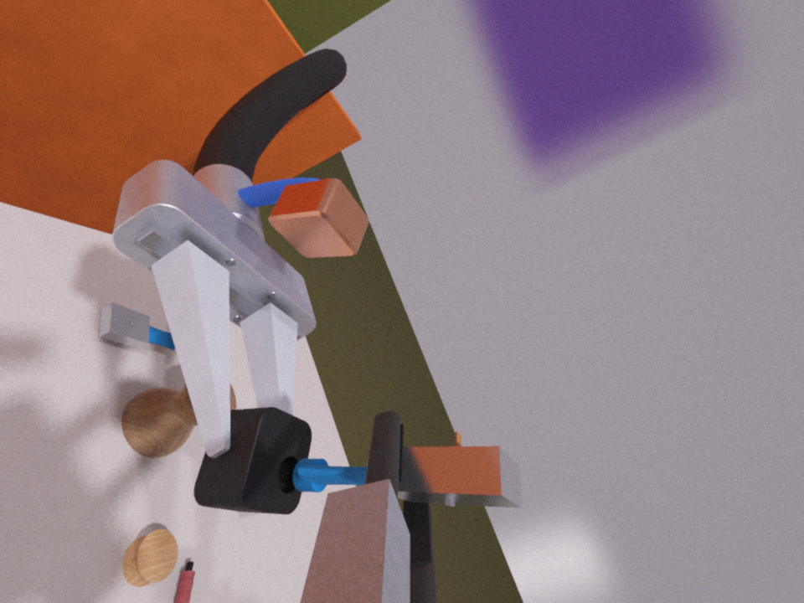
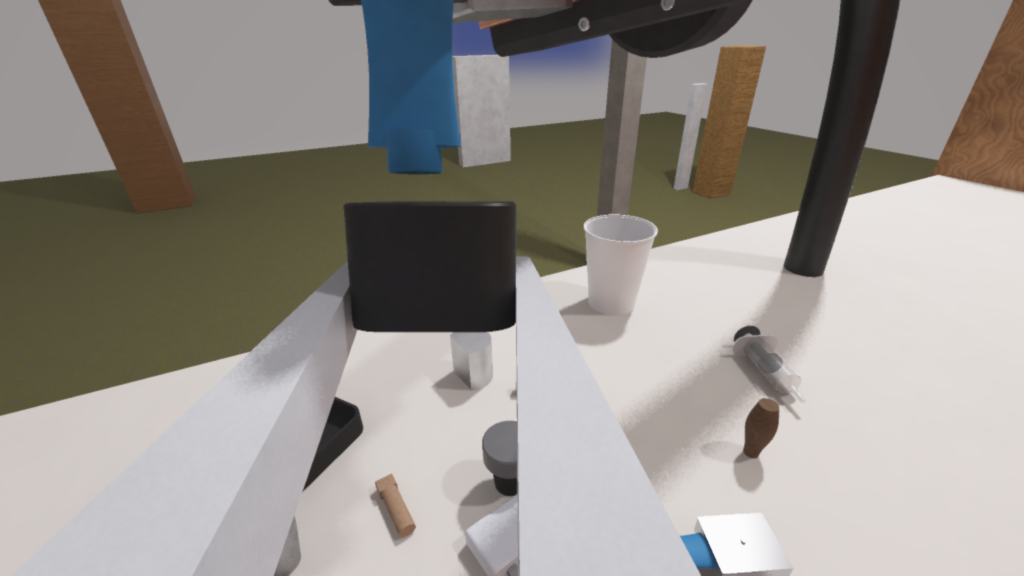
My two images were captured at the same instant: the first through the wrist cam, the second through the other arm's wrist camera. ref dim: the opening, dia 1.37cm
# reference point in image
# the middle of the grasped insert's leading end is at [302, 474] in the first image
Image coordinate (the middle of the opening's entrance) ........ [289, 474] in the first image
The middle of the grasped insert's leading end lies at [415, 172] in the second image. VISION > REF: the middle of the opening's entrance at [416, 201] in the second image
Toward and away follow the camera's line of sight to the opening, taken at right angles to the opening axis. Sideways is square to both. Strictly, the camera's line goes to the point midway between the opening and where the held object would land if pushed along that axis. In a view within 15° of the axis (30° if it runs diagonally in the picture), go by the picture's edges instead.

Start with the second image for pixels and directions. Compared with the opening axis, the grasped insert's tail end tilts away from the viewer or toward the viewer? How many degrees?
0°

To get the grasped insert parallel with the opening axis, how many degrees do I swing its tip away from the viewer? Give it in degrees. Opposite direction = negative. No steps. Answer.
0

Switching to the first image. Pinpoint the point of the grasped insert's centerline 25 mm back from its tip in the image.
[357, 476]

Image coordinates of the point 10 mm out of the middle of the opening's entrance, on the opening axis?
[309, 474]

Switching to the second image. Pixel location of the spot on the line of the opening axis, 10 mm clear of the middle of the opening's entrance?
[414, 156]

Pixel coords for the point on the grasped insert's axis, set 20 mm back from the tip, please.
[411, 77]

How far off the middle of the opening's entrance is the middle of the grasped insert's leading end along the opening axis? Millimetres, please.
6 mm

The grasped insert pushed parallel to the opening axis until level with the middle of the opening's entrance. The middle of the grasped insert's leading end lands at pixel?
[416, 201]

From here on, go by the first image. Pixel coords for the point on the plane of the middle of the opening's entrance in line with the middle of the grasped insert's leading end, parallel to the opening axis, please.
[289, 474]
